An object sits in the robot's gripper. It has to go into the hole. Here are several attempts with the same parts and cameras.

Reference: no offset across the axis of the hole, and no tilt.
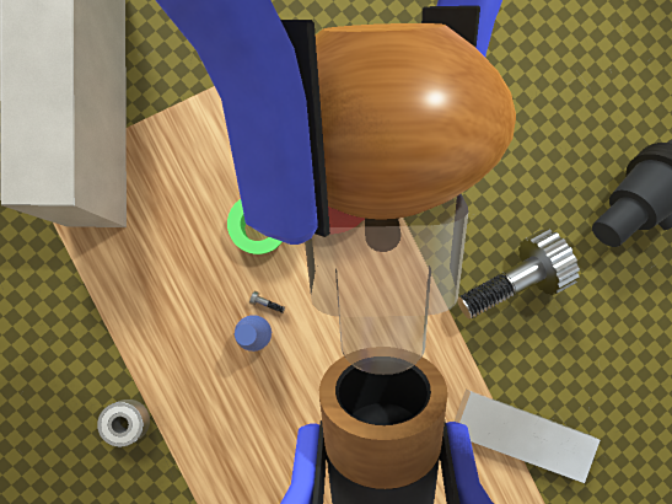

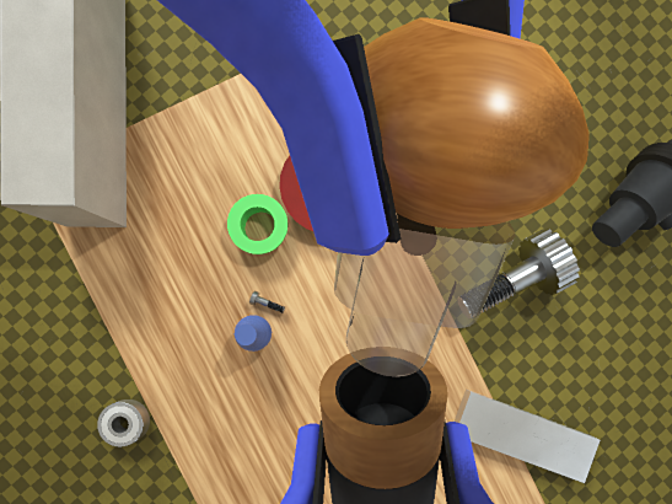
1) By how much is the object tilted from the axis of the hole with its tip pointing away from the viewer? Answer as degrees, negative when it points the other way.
2

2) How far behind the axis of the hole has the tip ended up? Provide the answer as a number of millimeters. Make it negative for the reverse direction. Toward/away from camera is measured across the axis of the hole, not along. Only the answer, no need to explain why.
-0.6

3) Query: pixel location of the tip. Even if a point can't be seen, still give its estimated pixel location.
[386, 346]

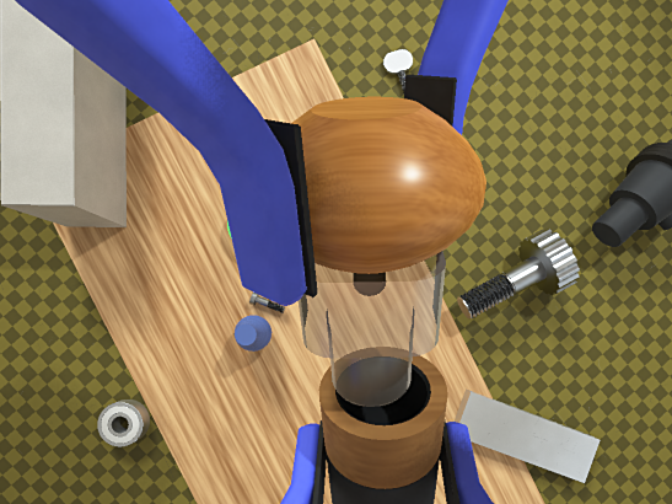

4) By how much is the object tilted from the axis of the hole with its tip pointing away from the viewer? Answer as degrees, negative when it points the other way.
0

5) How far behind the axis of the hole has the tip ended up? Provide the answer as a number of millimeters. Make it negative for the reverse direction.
0.8

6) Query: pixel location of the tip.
[371, 378]

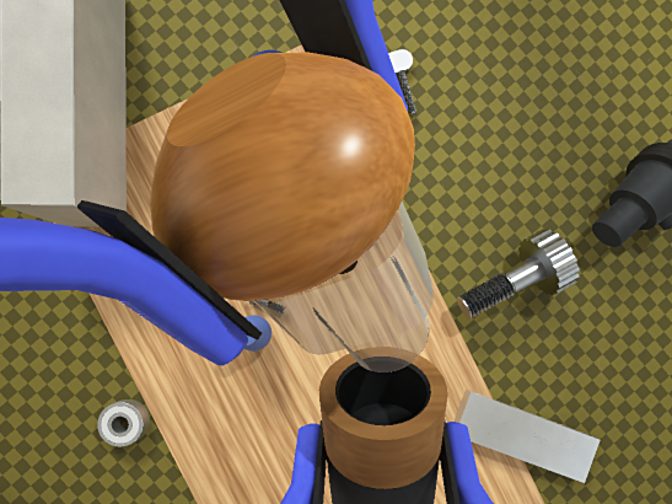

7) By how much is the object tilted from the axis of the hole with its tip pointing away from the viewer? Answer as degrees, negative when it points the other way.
20

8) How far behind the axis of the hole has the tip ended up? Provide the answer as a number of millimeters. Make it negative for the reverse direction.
2.4

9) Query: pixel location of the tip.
[390, 336]

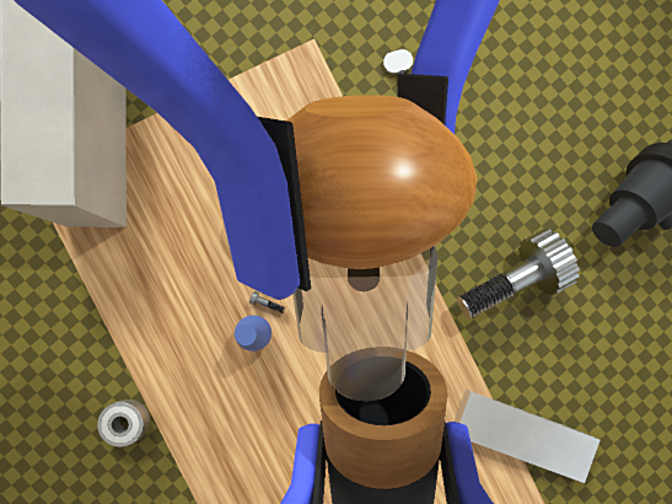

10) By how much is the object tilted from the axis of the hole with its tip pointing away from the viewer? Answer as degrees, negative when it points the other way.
0

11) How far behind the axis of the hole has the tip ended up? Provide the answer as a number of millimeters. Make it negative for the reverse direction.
2.6

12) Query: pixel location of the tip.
[366, 373]

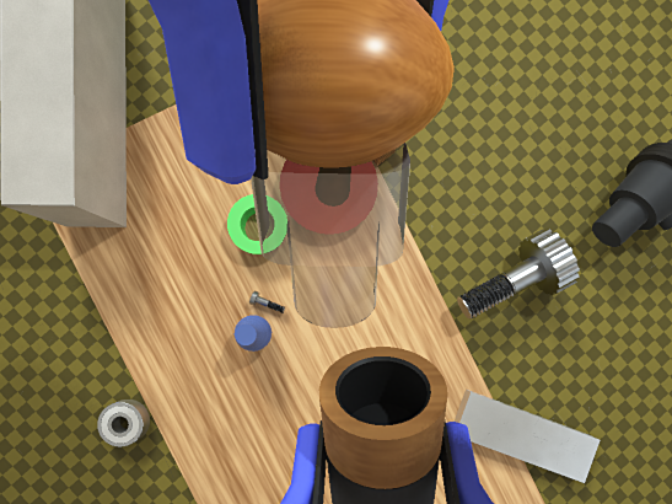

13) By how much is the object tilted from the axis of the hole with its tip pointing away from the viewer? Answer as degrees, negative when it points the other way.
1

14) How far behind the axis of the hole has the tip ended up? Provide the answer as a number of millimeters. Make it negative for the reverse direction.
8.6

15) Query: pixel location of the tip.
[335, 303]

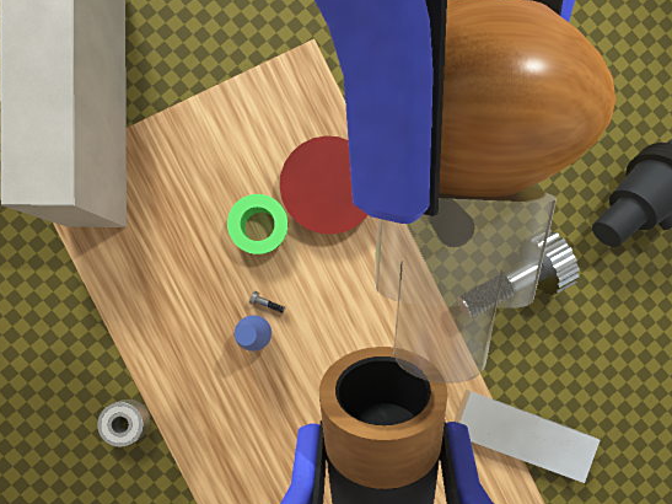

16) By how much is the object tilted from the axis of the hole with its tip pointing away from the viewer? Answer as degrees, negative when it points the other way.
-11

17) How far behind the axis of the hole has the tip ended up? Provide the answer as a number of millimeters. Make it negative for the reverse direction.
-6.0

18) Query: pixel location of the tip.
[438, 358]
